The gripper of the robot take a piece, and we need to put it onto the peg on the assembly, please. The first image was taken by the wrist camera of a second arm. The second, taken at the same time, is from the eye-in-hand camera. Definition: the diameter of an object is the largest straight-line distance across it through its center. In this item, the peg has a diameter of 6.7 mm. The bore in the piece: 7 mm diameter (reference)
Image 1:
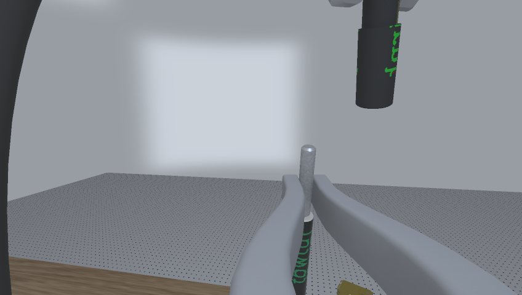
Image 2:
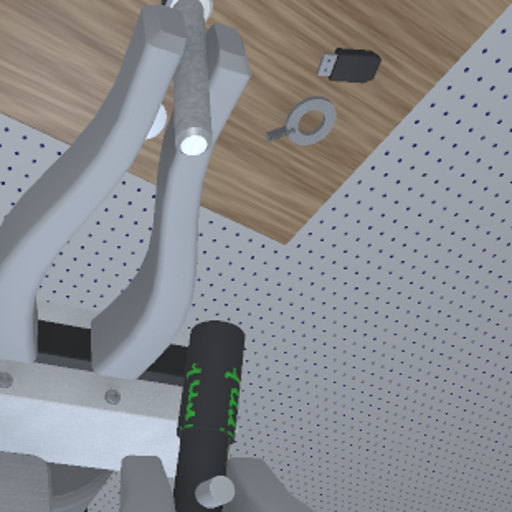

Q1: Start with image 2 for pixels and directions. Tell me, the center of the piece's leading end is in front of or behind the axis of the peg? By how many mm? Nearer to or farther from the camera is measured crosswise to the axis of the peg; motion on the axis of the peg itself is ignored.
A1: 26.8 mm behind
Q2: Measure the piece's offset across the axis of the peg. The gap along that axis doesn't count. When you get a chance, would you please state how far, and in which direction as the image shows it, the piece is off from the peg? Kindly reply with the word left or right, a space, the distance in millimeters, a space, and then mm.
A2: right 2.5 mm
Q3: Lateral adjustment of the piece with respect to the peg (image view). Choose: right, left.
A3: Left
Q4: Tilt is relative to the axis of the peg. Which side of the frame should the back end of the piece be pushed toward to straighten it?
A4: Right
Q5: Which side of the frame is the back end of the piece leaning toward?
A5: Left
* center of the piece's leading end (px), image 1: (373, 103)
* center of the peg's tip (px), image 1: (308, 146)
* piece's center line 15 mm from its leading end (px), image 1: (377, 54)
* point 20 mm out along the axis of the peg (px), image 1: (312, 101)
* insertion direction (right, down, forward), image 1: [0.00, 0.92, 0.38]
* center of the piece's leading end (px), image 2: (217, 333)
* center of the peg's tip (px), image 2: (193, 145)
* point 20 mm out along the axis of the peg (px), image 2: (198, 234)
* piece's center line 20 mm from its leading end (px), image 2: (206, 425)
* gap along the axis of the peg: 24.0 mm
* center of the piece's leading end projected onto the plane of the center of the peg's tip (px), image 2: (211, 237)
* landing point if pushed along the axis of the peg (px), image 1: (361, 169)
